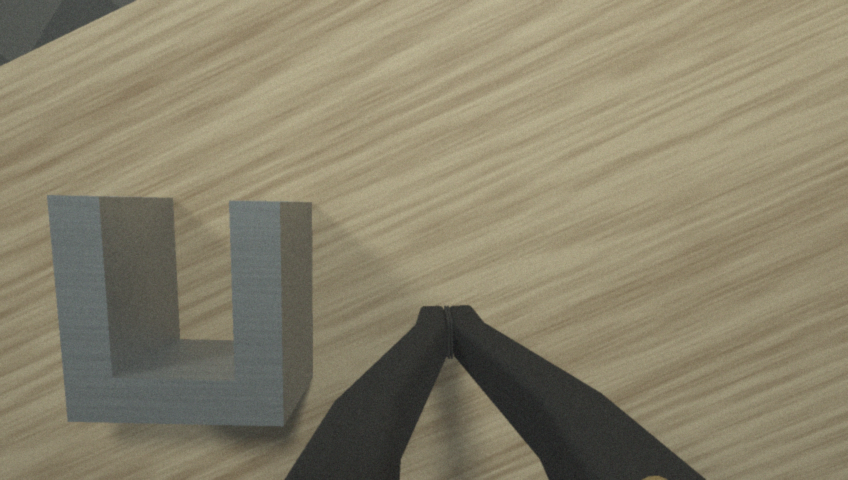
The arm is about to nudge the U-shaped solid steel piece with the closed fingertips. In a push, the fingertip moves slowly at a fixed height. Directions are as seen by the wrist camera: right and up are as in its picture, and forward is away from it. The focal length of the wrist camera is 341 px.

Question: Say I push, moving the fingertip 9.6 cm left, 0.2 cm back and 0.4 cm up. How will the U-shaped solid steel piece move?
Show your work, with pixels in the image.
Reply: The push goes from [446, 322] to [208, 313].
In the image, it goes mostly left.
The center of mass is at [202, 317]. Projected to the push's height, it's at [210, 313].
The push's line passes through the center of mass.
Pushing left, through the center of mass, slides it with almost no turn.
Answer: It slides along with almost no turn.

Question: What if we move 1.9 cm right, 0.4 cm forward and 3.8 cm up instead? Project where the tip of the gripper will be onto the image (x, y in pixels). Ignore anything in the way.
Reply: [491, 230]
